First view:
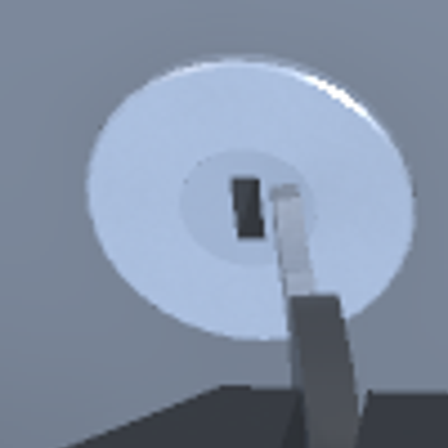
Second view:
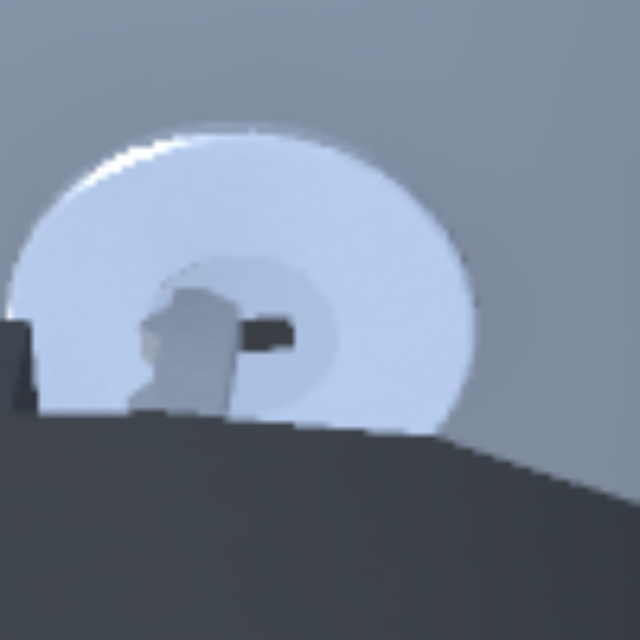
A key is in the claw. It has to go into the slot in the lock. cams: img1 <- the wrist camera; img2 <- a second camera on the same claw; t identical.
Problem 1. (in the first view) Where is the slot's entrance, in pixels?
(248, 208)
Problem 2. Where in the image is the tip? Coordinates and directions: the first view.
(284, 194)
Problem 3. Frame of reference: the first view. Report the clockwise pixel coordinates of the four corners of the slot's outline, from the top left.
(229, 177), (258, 176), (266, 239), (237, 239)
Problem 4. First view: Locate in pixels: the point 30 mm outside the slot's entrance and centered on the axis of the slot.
(199, 393)
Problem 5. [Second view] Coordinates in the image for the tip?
(192, 305)
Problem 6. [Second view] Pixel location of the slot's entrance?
(241, 336)
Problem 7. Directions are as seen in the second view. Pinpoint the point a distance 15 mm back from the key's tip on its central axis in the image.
(171, 395)
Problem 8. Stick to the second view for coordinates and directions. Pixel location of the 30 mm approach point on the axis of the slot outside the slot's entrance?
(225, 613)
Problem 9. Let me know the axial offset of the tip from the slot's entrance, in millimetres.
1.9 mm
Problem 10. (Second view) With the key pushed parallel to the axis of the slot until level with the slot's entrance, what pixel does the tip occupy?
(193, 290)
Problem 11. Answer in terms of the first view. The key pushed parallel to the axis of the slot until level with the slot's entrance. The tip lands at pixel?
(287, 184)
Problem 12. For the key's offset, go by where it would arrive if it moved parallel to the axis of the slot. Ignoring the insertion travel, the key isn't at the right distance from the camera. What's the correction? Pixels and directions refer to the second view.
Move it farther from the camera.
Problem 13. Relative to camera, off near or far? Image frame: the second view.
Near
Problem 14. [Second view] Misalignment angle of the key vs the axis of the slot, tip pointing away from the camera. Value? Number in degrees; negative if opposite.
+10
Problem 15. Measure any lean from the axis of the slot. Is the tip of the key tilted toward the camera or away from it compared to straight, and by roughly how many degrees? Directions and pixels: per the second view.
Away from the camera, 10°
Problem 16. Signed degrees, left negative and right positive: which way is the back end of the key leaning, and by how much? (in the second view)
-2°
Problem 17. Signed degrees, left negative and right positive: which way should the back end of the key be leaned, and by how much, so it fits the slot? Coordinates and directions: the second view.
+2°
